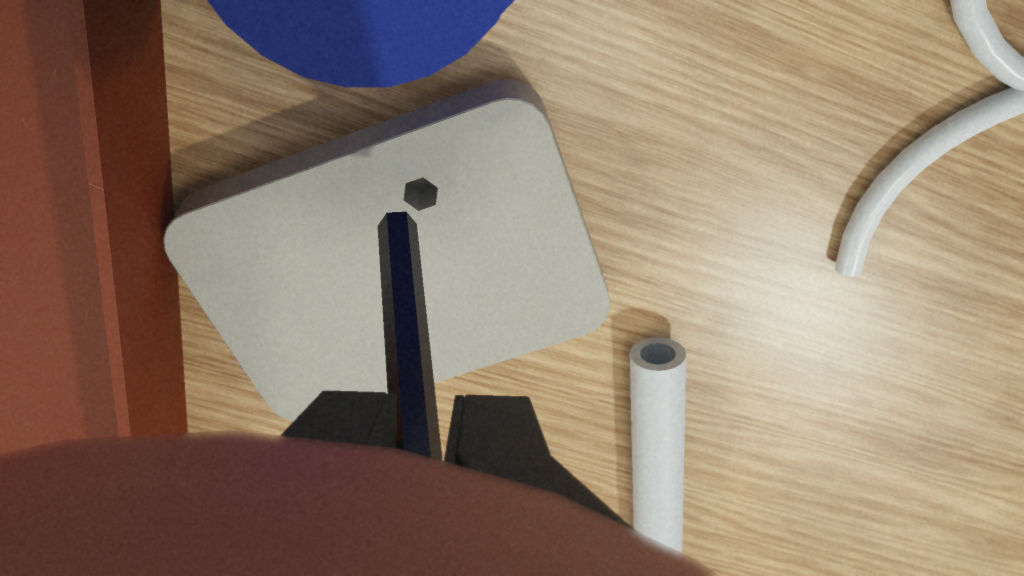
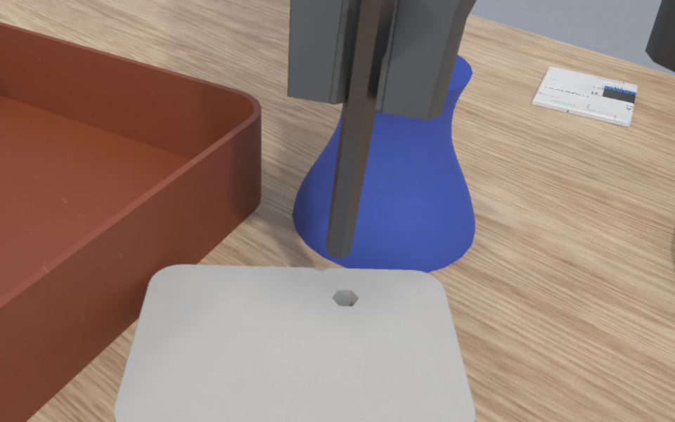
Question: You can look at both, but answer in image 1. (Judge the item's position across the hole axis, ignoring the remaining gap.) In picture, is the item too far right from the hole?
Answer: No
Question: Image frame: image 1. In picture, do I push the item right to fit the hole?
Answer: Yes
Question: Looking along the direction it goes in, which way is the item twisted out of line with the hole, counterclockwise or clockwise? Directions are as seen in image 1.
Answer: It's twisted 22° clockwise out of line.
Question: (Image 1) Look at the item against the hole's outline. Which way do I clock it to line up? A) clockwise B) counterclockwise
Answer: B
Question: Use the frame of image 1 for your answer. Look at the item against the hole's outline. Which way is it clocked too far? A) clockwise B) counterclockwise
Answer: A
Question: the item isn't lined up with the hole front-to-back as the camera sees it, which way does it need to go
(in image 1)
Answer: back, away from the camera
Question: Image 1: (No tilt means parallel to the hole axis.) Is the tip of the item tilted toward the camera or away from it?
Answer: toward
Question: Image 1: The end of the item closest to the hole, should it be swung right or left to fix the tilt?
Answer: It should be swung right.
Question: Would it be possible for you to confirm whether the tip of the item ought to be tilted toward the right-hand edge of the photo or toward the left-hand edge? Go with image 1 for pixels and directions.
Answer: It ought to be tilted toward the right-hand edge.
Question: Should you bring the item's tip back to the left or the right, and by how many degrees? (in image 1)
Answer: The right, 8°
